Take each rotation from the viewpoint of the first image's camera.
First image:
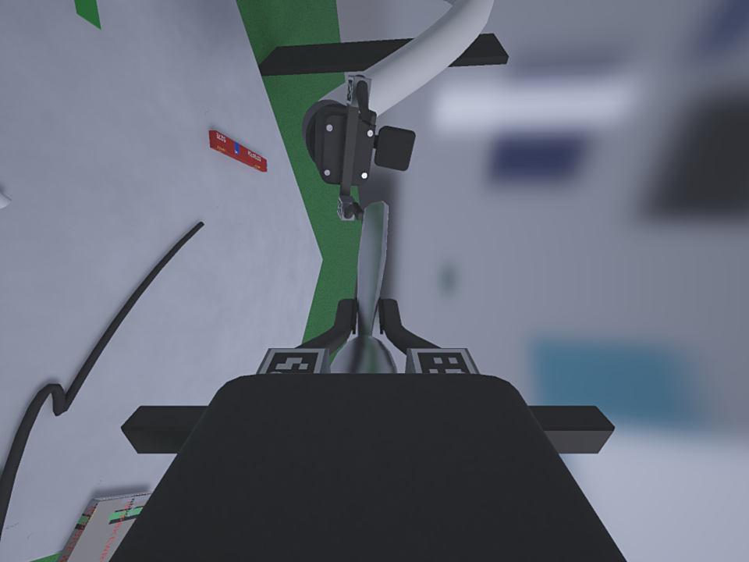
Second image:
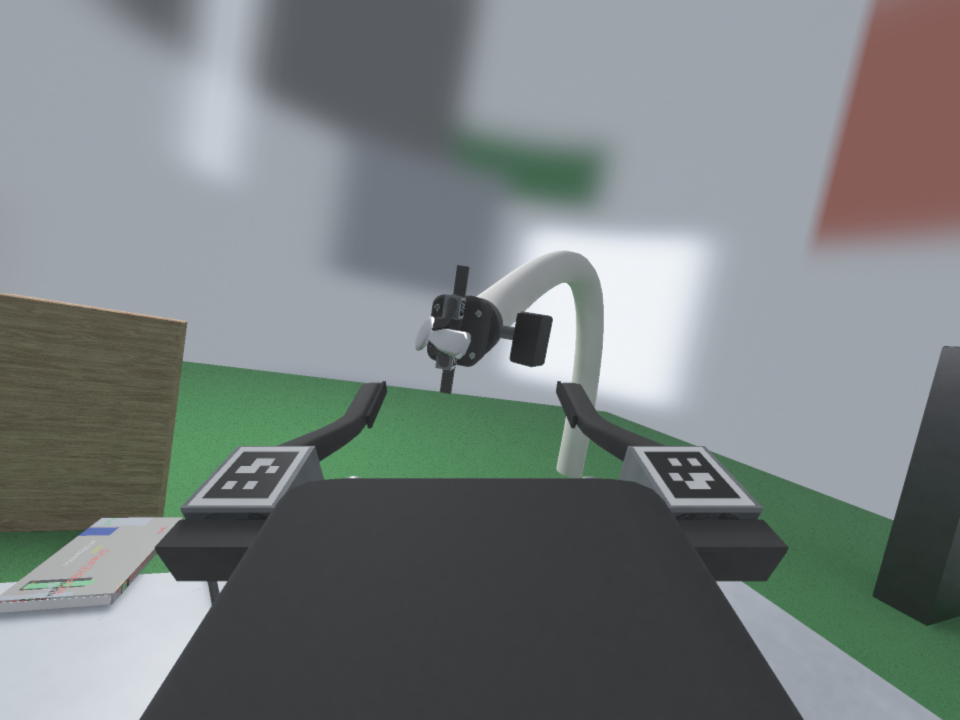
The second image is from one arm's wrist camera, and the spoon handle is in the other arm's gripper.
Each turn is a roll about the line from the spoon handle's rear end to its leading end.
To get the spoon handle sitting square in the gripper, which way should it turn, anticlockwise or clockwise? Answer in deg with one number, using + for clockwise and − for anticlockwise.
17
